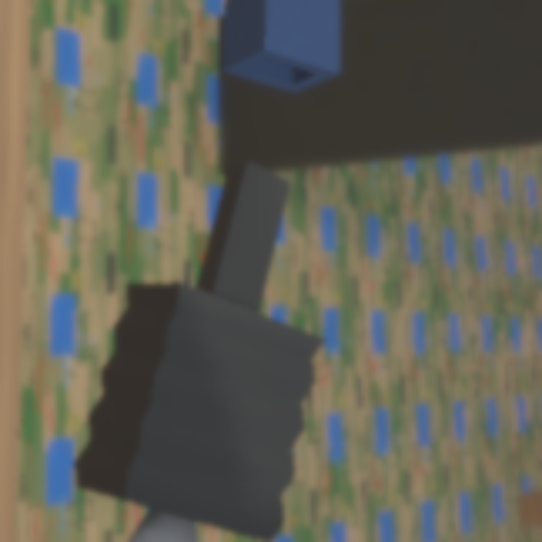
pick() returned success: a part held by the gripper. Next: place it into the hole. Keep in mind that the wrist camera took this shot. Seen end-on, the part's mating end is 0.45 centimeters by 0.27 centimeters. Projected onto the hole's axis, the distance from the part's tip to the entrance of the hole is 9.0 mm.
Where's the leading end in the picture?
(259, 172)
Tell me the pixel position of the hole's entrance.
(280, 72)
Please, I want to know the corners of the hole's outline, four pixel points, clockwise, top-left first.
(242, 70), (267, 58), (317, 74), (292, 85)
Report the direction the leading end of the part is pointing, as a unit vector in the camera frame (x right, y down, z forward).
[0.26, -0.90, 0.35]
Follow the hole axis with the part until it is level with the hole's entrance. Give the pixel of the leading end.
(263, 66)
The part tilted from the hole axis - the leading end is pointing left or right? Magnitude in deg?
right, 11.7°
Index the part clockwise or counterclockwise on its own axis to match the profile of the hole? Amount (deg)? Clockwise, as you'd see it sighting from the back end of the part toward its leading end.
Can't tell exactly from this view: somewhere between 9.0° clockwise and 19.0° counterclockwise. A closer look or another angle would help.
